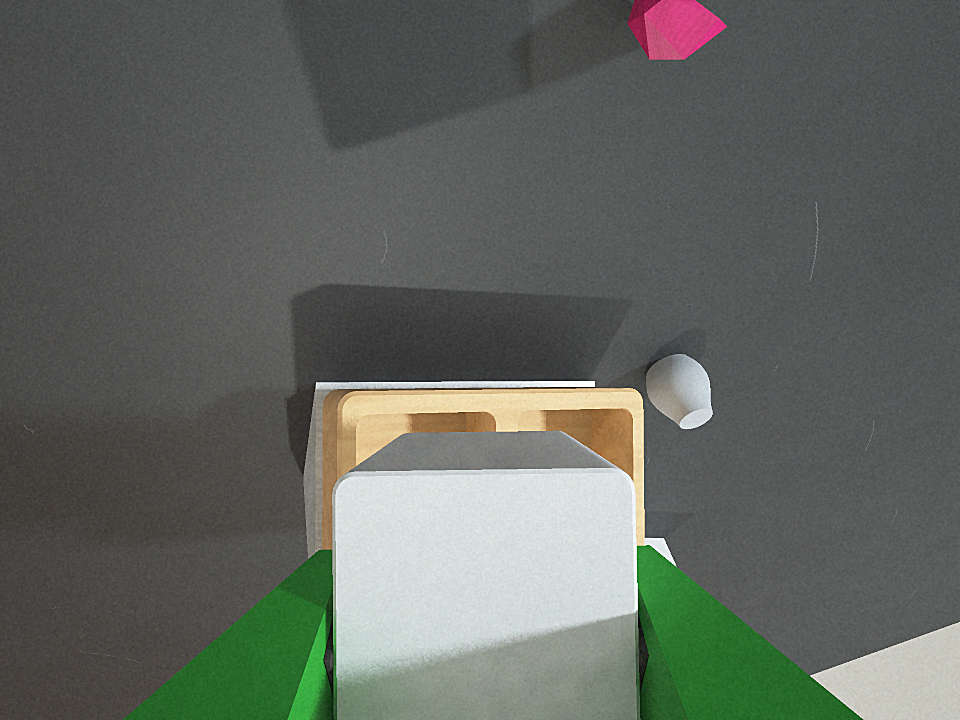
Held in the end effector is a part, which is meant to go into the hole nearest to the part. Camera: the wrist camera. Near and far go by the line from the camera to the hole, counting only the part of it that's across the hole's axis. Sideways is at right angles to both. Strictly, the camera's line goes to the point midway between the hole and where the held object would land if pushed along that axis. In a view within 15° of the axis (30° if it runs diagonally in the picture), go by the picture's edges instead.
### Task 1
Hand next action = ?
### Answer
Swing the part's back end 11.1° toward the top of the picture and 18.2° to the far side, pivoting on its leading end. Shift the part 1.9 mm to the near side. Then guide it straight in.
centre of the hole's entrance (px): (429, 485)
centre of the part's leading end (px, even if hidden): (483, 520)
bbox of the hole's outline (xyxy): [355, 411, 496, 567]
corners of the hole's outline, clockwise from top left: (356, 414), (496, 411), (496, 551), (355, 567)
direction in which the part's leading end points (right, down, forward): [0.00, 0.03, 1.00]
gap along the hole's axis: 43.8 mm
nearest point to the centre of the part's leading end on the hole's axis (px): (478, 515)
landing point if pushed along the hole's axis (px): (433, 489)
